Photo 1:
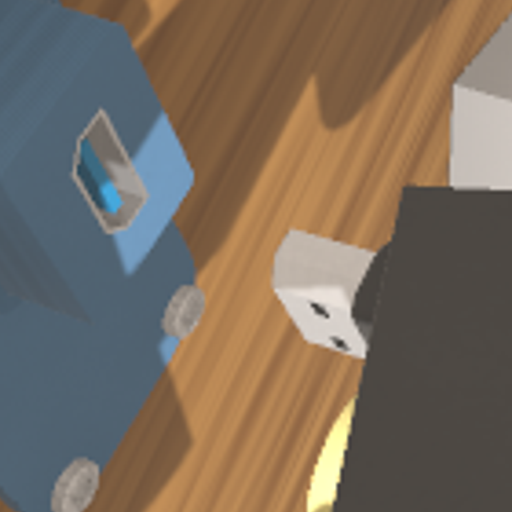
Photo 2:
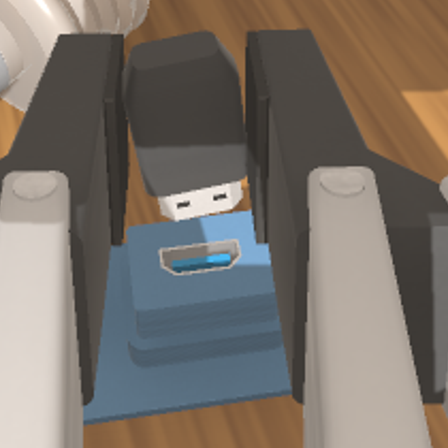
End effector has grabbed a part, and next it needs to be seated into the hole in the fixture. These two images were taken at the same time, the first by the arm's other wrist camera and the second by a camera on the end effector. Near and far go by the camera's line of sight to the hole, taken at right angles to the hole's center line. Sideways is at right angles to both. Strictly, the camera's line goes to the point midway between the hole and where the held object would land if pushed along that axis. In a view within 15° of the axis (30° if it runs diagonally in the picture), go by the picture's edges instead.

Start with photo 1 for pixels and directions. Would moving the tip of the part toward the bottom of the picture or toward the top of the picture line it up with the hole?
up

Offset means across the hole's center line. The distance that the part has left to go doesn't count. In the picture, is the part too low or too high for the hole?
It's too low in the picture.

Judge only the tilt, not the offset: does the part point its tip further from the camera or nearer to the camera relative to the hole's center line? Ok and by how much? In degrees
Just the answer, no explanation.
5.0 degrees further

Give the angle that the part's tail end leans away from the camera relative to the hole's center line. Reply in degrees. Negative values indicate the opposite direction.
-5.0

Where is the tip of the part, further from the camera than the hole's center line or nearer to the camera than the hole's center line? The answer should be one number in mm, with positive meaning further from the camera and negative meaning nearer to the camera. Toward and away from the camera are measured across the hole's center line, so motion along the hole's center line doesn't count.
-2

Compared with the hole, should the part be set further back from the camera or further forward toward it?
Further back
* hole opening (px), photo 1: (108, 179)
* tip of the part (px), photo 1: (300, 290)
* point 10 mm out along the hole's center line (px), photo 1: (201, 211)
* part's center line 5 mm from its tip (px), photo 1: (349, 306)
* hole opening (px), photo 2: (200, 257)
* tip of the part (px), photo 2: (201, 204)
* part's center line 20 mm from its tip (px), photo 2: (188, 129)
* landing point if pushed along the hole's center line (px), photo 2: (203, 277)
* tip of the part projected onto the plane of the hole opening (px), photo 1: (82, 215)

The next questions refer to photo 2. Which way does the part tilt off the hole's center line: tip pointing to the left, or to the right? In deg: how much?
5.3 degrees right
